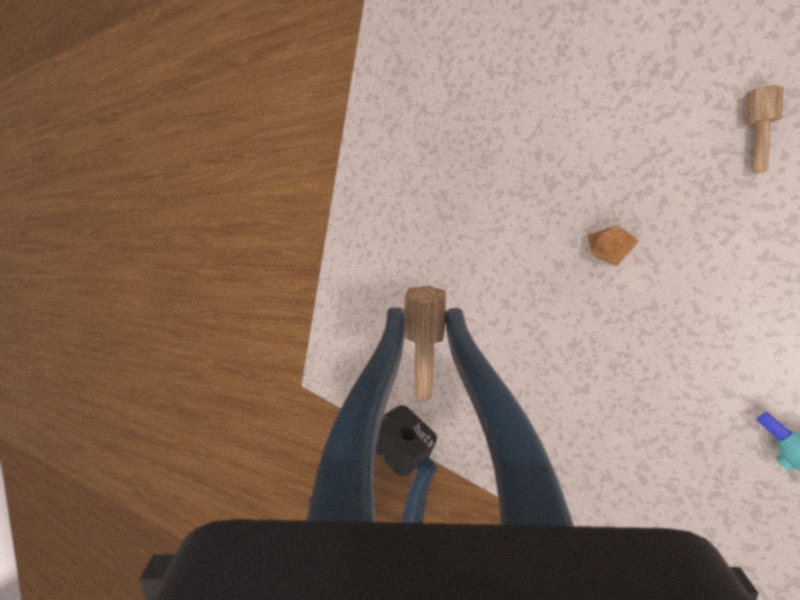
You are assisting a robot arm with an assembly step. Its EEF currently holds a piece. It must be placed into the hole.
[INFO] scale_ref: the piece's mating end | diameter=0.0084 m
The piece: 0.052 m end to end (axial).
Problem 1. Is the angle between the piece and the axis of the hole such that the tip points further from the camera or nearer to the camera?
Nearer
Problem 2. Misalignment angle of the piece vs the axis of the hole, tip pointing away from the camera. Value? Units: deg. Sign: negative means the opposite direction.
-10
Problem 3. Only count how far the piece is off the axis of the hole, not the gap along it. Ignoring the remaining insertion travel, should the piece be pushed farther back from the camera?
Yes.
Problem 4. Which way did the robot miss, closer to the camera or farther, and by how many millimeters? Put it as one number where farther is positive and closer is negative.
-3 mm
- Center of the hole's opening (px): (408, 433)
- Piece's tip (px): (423, 397)
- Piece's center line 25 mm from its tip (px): (424, 349)
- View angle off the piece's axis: 55 degrees
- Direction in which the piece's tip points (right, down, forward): [0.00, 0.92, 0.39]
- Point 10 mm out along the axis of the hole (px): (412, 420)
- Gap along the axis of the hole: 31 mm
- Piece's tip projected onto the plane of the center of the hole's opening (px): (407, 437)
